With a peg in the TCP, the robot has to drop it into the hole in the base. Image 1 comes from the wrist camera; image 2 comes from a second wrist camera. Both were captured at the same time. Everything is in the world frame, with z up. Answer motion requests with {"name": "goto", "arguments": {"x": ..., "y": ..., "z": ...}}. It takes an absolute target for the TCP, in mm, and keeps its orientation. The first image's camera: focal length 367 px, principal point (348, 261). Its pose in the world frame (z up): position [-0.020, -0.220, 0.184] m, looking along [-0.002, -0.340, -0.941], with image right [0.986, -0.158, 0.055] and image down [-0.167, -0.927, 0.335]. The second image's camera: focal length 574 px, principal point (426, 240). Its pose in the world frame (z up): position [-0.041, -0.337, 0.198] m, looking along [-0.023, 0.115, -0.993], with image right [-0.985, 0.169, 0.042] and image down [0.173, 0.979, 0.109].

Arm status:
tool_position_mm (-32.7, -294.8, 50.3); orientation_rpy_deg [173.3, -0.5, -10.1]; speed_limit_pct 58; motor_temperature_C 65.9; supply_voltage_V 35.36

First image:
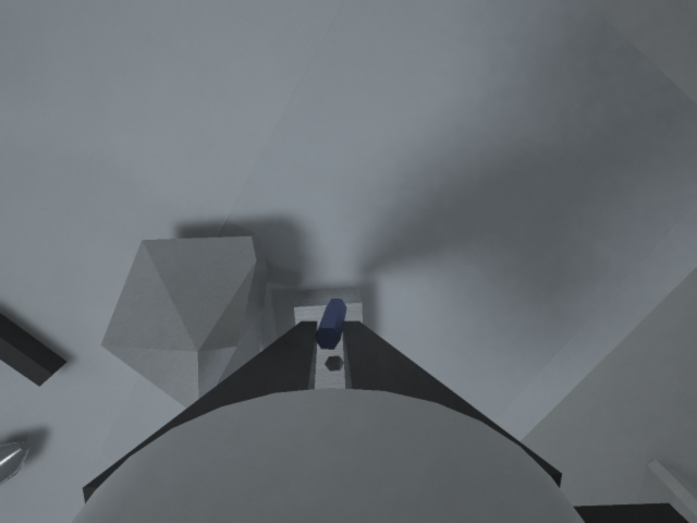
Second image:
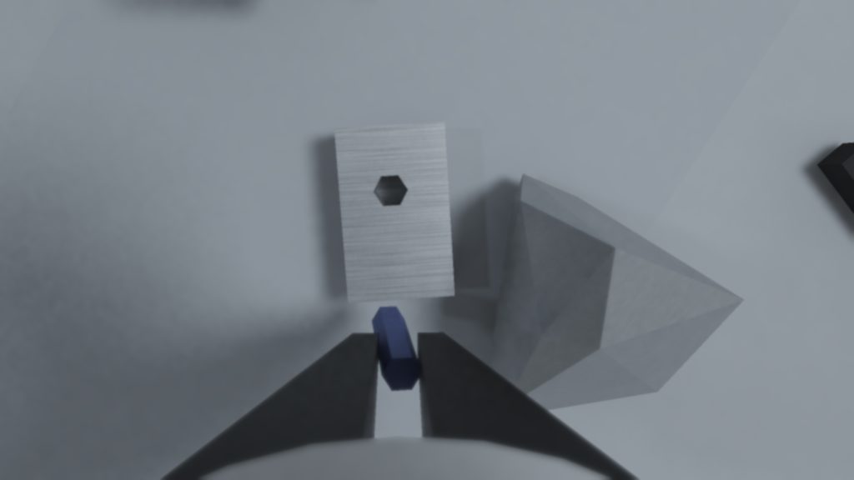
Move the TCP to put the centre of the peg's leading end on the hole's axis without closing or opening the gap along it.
{"name": "goto", "arguments": {"x": -39.9, "y": -332.2, "z": 50.3}}

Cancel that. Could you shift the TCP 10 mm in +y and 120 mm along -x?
{"name": "goto", "arguments": {"x": -152.7, "y": -284.8, "z": 50.3}}
